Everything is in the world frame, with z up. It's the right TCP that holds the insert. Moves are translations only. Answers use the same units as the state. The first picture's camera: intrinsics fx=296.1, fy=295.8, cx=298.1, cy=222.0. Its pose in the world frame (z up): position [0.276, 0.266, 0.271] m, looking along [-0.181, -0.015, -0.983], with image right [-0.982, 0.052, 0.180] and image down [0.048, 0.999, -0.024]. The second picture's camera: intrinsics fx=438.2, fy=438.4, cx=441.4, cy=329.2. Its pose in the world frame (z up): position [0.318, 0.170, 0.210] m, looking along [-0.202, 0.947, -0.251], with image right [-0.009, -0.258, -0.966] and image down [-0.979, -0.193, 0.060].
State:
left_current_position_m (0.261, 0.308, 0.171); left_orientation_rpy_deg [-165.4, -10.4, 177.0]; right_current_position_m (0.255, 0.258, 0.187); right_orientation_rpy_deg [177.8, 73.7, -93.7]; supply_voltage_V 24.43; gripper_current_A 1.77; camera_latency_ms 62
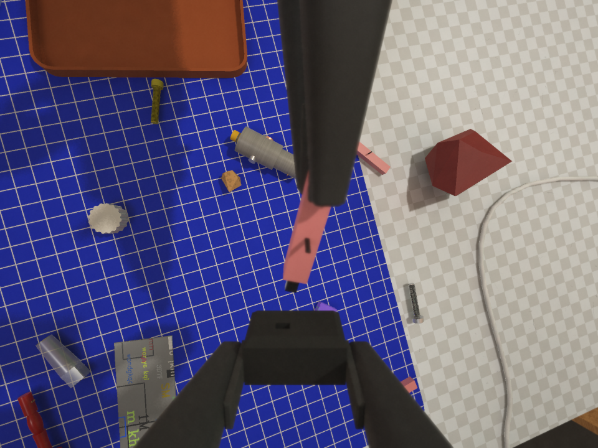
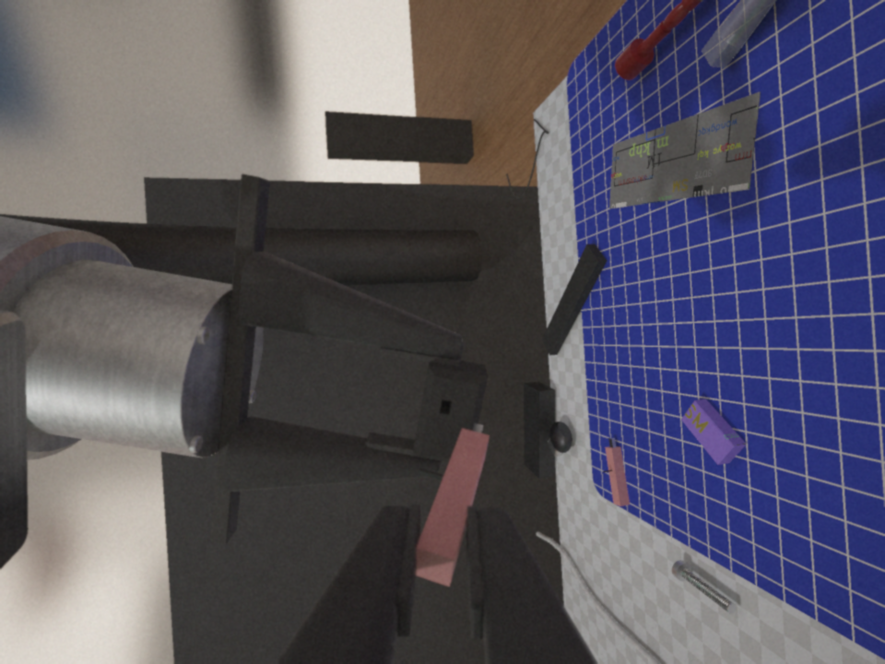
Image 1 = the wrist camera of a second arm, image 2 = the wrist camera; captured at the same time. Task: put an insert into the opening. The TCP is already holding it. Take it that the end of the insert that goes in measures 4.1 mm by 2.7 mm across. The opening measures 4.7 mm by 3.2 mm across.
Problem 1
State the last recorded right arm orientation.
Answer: [177.8, 73.7, -93.7]
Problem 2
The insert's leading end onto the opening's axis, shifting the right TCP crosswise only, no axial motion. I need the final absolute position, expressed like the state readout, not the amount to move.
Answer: (0.259, 0.261, 0.197)
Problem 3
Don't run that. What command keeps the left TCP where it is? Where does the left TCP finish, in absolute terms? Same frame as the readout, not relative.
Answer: (0.261, 0.308, 0.171)
